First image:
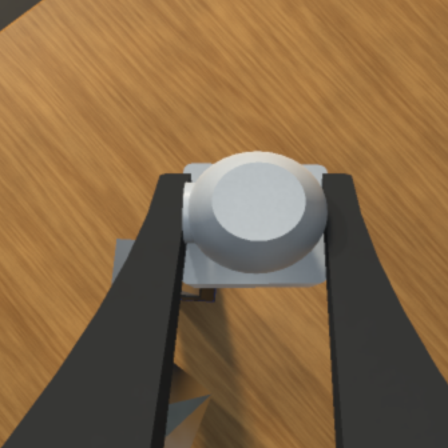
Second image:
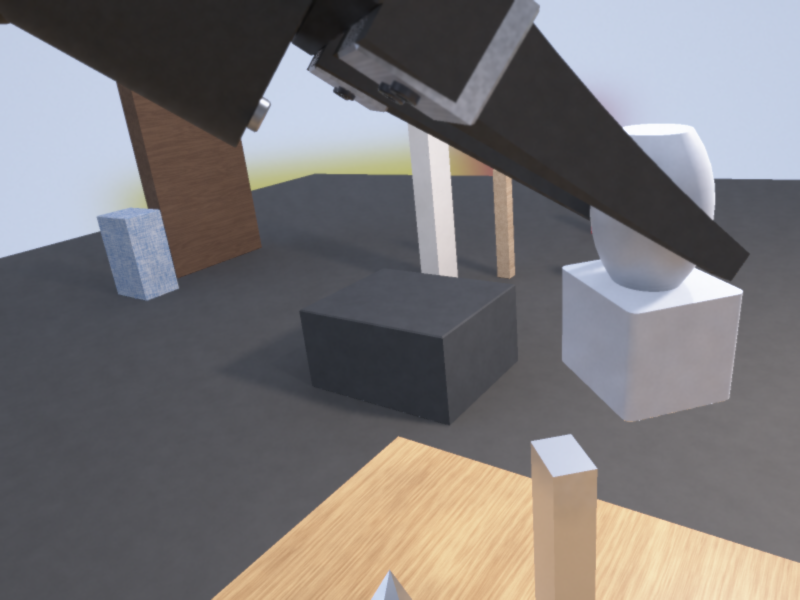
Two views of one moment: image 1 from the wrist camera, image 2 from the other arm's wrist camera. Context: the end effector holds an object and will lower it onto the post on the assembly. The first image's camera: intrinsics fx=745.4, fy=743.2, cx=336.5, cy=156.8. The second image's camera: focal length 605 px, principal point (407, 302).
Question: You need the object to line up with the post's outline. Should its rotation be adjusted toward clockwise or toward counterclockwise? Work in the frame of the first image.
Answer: It should be adjusted toward clockwise.

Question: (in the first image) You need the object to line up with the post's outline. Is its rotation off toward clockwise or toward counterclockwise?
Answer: It's off toward counterclockwise.

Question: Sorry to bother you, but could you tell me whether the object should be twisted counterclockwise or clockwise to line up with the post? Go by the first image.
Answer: Clockwise

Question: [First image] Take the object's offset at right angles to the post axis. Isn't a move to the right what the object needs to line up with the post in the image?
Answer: No

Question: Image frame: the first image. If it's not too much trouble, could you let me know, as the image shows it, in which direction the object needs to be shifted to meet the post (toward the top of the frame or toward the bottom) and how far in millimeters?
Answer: Toward the bottom of the frame, 4.3 mm

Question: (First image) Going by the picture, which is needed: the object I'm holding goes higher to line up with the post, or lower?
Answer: lower

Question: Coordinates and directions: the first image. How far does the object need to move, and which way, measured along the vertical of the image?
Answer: 4.3 mm toward the bottom

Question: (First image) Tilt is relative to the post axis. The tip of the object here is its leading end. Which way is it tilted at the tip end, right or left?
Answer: left

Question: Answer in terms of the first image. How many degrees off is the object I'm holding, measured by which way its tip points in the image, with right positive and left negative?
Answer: -2°

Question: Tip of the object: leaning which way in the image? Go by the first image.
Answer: Left
